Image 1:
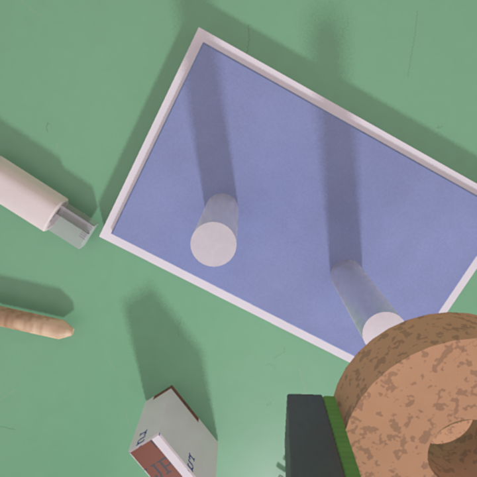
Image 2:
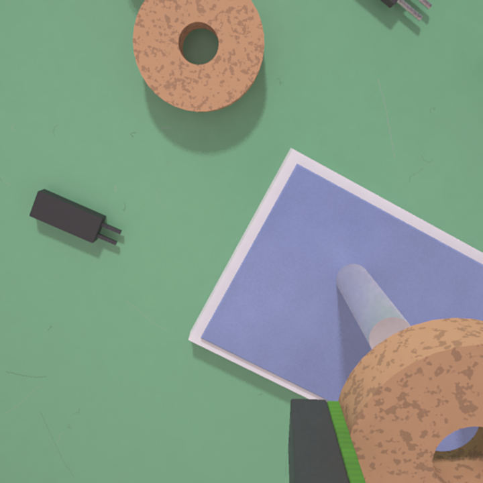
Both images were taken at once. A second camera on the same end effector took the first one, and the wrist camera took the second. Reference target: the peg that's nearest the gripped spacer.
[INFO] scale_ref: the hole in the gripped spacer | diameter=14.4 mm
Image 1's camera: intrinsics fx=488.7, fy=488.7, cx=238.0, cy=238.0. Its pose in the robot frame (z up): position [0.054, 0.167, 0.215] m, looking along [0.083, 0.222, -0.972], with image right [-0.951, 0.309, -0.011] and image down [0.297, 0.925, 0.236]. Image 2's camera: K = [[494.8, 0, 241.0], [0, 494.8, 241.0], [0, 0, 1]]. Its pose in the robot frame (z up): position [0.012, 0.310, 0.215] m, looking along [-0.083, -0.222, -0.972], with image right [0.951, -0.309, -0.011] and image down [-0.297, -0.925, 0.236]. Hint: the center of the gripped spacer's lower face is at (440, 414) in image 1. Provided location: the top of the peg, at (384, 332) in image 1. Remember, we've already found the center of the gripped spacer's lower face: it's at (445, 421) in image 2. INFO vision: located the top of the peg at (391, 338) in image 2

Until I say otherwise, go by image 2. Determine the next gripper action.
It's lined up and straight, so slide it straight on.
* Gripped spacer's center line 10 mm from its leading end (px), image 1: (460, 444)
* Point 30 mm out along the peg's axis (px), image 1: (420, 386)
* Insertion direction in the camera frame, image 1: [0.01, -0.24, 0.97]
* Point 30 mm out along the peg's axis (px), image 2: (428, 393)
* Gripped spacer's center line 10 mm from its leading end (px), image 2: (465, 452)
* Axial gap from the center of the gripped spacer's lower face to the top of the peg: 41.1 mm
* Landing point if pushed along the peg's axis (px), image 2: (390, 338)
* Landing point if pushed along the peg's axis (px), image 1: (385, 332)
